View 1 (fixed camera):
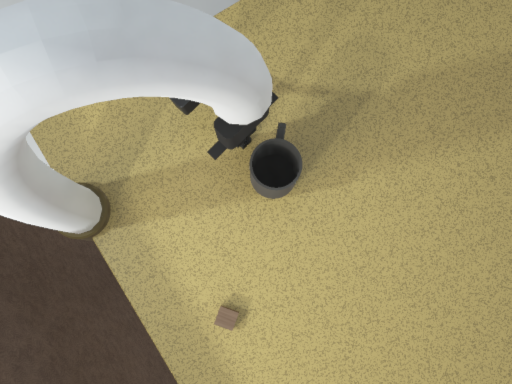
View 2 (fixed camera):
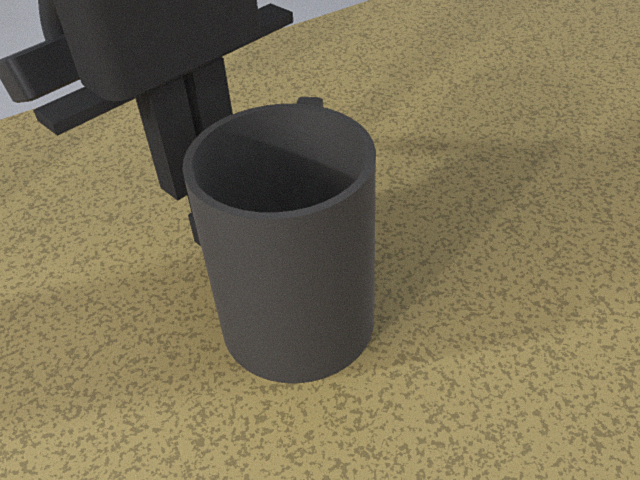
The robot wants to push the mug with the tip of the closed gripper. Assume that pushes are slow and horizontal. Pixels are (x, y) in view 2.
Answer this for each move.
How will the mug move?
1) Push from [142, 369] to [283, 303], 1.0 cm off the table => It slides along with almost no turn.
